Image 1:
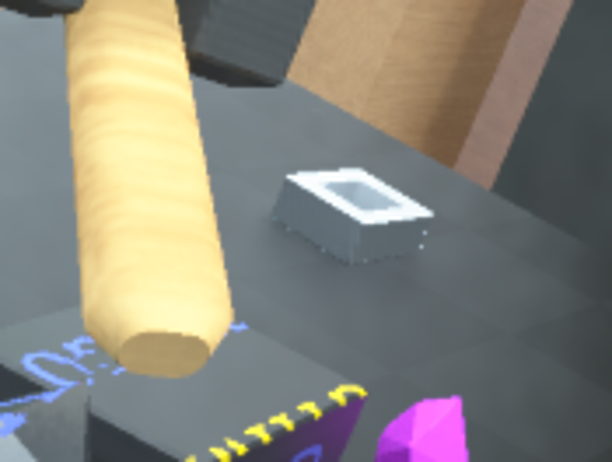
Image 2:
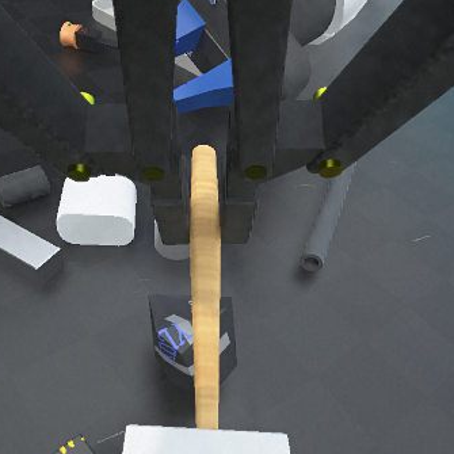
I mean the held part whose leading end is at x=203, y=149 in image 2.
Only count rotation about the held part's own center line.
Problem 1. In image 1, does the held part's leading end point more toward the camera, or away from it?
toward
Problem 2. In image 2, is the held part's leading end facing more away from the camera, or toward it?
away
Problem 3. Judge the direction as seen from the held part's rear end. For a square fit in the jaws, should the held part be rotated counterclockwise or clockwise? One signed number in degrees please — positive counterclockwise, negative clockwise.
8
